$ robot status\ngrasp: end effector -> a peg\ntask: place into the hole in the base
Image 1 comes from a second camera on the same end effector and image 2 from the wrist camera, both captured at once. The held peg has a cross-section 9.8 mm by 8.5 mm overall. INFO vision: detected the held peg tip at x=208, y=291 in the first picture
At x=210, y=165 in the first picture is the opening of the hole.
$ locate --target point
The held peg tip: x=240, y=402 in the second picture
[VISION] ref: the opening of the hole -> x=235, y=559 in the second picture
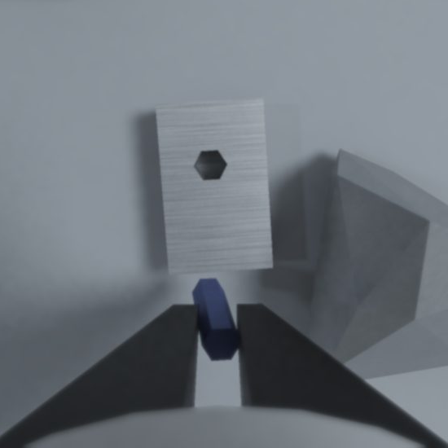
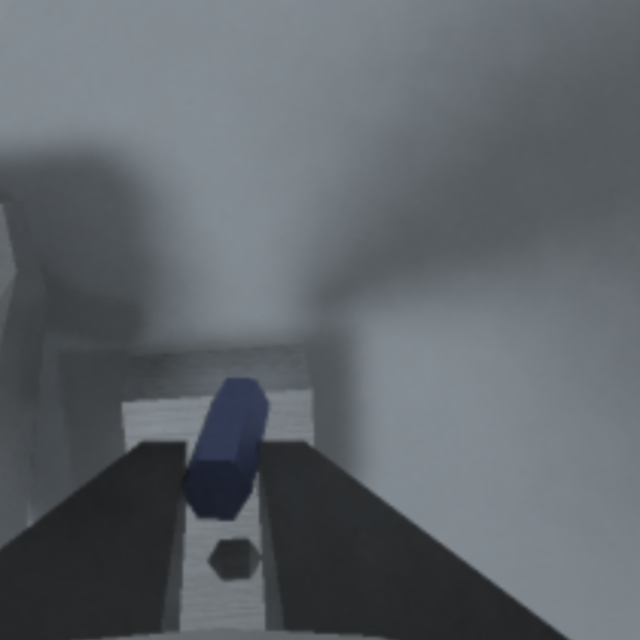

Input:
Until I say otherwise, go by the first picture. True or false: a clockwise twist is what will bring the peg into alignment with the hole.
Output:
False
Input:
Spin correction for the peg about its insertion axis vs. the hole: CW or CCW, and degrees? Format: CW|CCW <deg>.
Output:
CCW 4
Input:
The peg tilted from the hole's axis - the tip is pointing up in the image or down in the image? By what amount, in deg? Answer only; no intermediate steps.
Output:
Up, 7 deg
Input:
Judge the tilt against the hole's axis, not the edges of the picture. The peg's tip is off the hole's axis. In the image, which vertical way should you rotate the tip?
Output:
Down
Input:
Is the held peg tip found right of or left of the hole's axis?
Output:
Left
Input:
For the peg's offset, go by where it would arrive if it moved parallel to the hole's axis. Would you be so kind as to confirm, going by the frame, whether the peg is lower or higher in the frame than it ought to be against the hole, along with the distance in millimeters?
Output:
Lower, 38.1 mm
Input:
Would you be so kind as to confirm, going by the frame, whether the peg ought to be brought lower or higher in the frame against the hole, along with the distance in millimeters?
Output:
Higher, 38.1 mm
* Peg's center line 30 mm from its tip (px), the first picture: x=219, y=335
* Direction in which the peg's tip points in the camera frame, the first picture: [-0.16, -0.24, 0.96]
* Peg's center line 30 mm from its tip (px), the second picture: x=220, y=475
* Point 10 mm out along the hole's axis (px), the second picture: x=236, y=593
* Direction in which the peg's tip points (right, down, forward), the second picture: [0.06, -0.21, 0.98]
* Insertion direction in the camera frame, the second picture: [-0.06, -0.34, 0.94]
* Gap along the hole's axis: 10.6 mm
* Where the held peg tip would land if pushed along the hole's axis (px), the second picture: x=239, y=375
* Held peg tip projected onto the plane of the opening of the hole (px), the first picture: x=208, y=283
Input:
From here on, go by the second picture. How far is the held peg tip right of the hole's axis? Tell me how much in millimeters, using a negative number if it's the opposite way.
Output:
2.1
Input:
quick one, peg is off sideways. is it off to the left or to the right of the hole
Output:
to the right
